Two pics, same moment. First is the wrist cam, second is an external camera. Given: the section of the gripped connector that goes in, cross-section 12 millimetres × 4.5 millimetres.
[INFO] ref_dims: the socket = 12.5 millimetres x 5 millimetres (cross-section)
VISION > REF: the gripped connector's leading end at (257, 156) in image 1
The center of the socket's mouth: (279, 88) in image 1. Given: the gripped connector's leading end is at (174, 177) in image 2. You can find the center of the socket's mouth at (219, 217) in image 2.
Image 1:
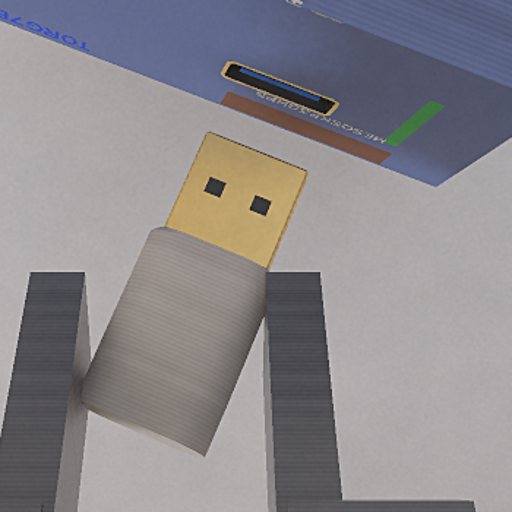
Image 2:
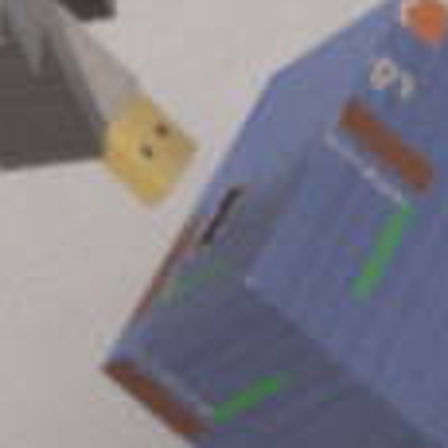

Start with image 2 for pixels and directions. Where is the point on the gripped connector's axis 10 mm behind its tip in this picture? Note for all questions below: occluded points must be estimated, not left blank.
(121, 127)
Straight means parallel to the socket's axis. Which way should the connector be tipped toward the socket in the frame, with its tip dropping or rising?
rising
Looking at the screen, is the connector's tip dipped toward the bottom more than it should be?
Yes
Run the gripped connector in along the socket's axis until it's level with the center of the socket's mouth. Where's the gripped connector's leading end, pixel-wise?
(220, 217)
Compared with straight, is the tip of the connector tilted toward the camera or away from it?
The tip is tilted 3° toward the camera.
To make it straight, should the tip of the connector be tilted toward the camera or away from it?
The tip should be tilted 3° away from the camera.
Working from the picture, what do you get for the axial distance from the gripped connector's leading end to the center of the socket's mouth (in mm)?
8.4
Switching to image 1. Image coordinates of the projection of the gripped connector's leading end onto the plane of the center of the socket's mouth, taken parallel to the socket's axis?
(280, 88)
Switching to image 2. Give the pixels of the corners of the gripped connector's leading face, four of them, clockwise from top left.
(179, 161), (200, 145), (168, 195), (148, 210)
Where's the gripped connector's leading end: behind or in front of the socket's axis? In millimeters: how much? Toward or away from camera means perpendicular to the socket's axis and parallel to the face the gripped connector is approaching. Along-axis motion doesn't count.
0.1 mm in front
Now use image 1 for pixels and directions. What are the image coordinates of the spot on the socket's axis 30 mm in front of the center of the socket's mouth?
(193, 342)
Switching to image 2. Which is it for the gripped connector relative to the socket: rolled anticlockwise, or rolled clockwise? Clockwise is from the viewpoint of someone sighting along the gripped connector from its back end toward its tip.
Anticlockwise
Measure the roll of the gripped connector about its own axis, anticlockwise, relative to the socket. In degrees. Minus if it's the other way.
10
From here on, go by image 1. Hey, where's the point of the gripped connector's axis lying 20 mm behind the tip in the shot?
(185, 322)
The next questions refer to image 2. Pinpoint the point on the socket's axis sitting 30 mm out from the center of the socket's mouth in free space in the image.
(54, 75)
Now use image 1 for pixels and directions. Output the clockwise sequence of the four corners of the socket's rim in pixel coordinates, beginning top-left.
(231, 61), (336, 102), (325, 114), (223, 75)
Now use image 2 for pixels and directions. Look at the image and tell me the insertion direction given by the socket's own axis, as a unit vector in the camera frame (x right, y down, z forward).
[0.70, 0.62, 0.35]
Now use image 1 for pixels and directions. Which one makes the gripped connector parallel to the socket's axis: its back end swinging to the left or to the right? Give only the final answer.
Right
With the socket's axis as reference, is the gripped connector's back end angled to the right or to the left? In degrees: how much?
4 degrees left
